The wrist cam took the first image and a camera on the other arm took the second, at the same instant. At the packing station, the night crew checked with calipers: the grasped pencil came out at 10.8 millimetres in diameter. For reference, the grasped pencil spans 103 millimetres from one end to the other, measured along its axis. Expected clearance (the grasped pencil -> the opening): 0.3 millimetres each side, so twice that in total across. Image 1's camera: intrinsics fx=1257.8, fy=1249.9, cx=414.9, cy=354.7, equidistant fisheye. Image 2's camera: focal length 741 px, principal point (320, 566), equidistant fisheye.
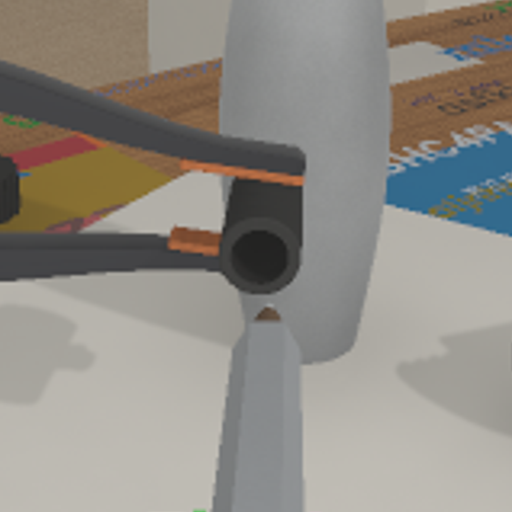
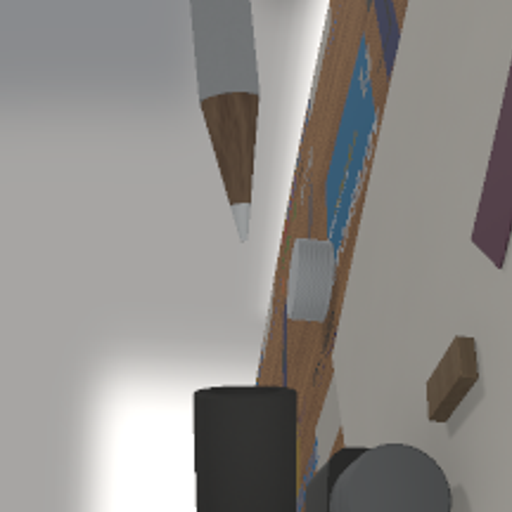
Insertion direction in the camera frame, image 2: [-0.01, 0.94, 0.34]
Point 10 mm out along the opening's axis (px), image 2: (244, 326)
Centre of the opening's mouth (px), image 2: (244, 390)
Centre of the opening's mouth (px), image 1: (259, 257)
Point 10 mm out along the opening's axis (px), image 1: (257, 276)

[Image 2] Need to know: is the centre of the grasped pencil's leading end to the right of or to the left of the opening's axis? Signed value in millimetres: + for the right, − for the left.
0
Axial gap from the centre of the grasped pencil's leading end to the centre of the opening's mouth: 24 mm

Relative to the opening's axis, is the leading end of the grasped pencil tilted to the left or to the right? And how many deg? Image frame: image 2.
6 degrees right

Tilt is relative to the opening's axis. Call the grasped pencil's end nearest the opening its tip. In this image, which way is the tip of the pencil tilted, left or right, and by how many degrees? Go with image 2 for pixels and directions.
Right, 6 degrees
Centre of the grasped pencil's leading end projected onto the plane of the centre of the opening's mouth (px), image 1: (273, 257)

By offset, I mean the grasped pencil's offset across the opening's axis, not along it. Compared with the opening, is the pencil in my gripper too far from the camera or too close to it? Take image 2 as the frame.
It's too far from the camera.
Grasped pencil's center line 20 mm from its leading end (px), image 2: (231, 121)
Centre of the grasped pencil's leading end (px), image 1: (269, 306)
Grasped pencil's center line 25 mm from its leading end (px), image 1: (266, 352)
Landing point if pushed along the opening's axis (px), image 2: (244, 388)
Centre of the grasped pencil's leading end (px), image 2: (244, 240)
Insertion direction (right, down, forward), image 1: [-0.08, -0.43, 0.90]
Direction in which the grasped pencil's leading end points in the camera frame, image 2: [0.10, 0.93, 0.34]

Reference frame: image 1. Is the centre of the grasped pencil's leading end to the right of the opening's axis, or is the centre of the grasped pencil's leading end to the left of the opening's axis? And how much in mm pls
3 mm right

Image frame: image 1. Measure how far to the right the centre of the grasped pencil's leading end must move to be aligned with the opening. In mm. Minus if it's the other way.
-3
